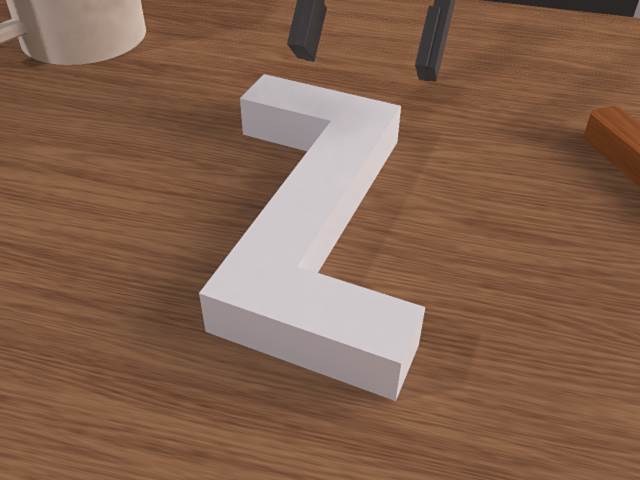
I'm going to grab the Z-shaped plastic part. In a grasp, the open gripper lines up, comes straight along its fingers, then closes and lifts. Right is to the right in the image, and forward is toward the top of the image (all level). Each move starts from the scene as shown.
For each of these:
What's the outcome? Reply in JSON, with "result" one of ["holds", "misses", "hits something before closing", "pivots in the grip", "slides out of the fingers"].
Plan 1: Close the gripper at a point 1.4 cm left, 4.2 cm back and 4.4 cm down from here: {"result": "hits something before closing"}
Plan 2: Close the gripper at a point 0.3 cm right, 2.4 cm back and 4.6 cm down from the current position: {"result": "hits something before closing"}
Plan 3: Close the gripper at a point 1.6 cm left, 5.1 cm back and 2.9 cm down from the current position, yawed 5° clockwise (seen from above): {"result": "holds"}
